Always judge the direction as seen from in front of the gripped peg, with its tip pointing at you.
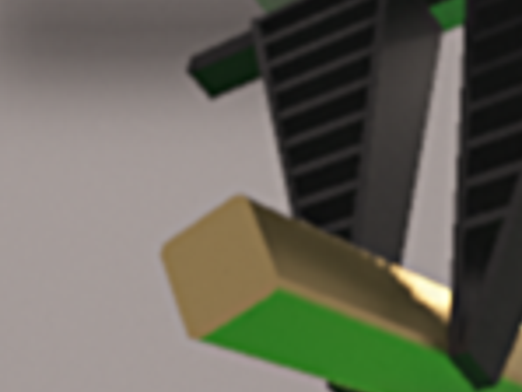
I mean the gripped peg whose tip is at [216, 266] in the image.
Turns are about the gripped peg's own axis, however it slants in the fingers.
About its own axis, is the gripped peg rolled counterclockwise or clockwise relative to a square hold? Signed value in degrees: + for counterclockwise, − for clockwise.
+16
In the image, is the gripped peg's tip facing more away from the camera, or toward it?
toward
